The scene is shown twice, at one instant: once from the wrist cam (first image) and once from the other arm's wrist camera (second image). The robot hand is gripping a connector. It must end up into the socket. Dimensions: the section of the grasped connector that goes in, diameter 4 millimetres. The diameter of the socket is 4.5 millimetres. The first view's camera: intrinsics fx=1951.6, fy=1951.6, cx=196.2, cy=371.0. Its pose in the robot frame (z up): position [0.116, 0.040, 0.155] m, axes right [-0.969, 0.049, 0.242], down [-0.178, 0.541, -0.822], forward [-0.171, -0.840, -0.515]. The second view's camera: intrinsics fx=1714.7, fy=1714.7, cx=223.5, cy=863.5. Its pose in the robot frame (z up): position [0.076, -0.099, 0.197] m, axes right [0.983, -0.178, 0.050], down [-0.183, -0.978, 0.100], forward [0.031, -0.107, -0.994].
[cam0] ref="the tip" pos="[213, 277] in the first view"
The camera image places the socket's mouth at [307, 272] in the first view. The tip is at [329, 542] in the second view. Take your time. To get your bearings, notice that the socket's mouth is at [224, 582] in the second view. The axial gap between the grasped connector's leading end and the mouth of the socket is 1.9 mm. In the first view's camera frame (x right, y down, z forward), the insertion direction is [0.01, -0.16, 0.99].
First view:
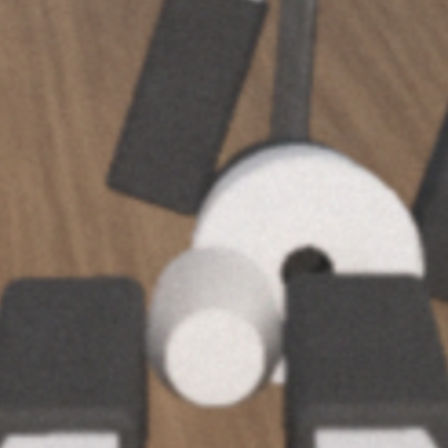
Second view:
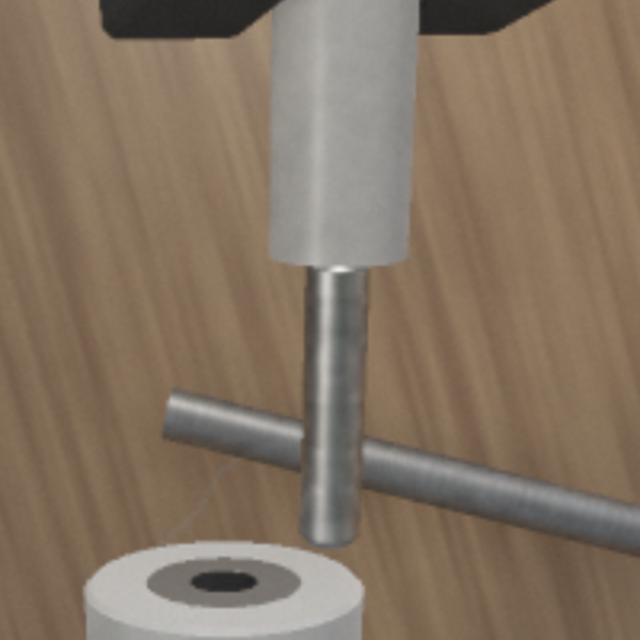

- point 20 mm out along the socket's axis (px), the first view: [321, 304]
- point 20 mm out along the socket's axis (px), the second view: [224, 260]
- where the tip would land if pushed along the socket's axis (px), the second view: [328, 570]
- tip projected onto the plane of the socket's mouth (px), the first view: [213, 274]

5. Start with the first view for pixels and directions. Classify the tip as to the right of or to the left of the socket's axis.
left

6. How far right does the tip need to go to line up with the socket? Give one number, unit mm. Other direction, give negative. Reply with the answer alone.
+7.4
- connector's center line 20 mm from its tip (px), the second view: [339, 221]
